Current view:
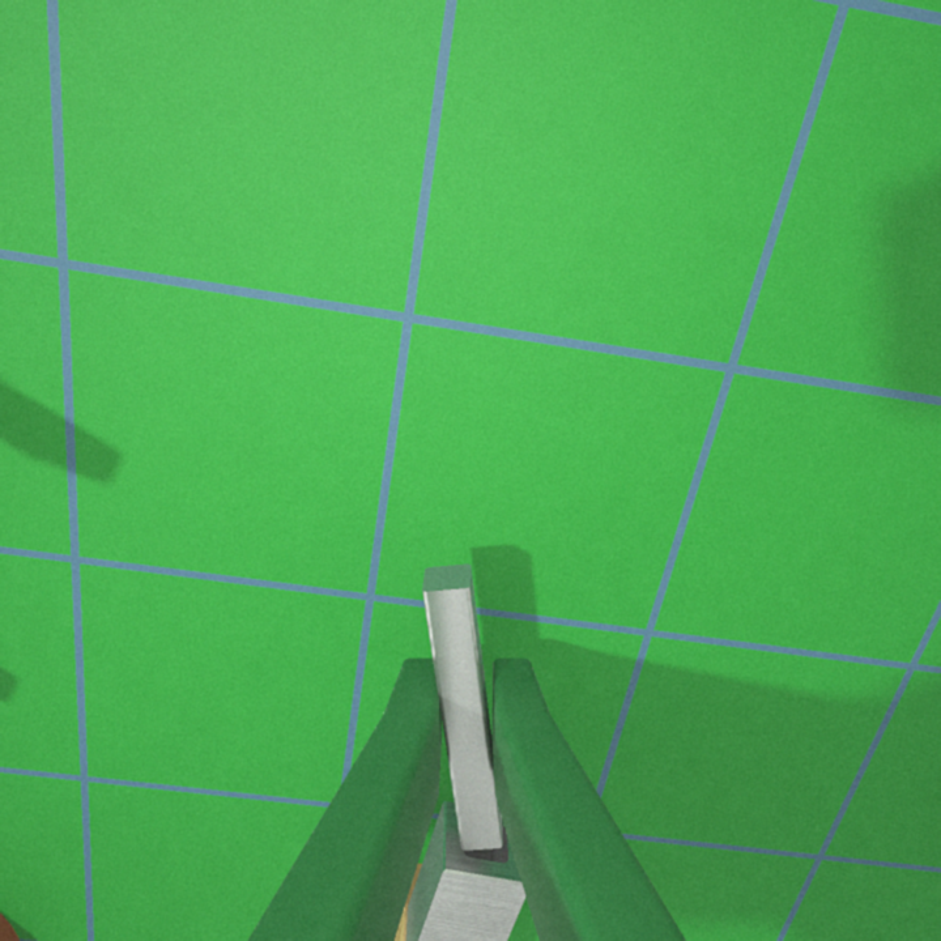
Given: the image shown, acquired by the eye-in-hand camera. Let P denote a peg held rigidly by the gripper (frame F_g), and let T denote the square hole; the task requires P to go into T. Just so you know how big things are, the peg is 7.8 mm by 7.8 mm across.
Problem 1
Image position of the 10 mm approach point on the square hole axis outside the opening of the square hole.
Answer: (499, 803)
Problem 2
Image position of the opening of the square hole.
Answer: (485, 840)
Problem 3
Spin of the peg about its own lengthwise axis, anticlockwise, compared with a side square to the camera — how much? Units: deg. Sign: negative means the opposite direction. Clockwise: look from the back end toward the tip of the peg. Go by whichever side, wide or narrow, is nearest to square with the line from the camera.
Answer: -6
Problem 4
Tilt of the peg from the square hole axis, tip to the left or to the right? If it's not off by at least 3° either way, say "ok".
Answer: Right
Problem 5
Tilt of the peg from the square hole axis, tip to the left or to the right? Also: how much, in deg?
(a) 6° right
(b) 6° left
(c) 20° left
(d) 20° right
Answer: d
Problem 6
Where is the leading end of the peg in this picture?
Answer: (481, 832)
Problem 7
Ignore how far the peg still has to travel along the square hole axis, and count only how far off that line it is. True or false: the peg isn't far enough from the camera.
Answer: True
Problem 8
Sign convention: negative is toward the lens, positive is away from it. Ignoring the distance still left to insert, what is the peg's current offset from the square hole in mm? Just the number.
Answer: -1.4
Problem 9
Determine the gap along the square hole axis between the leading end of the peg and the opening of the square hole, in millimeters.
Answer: 3.0 mm
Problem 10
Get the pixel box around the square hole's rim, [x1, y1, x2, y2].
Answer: [463, 818, 509, 864]
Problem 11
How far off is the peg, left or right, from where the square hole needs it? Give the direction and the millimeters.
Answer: 1.2 mm left
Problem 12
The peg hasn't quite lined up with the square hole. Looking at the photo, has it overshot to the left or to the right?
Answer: It has overshot to the left.
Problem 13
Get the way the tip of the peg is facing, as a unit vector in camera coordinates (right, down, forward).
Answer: [0.11, 0.91, 0.39]
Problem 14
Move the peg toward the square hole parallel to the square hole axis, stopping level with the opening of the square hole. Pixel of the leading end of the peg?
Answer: (477, 843)
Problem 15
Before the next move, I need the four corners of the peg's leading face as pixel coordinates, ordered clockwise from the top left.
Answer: (462, 817), (501, 815), (502, 847), (461, 850)
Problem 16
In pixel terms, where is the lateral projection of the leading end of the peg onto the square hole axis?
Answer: (489, 829)
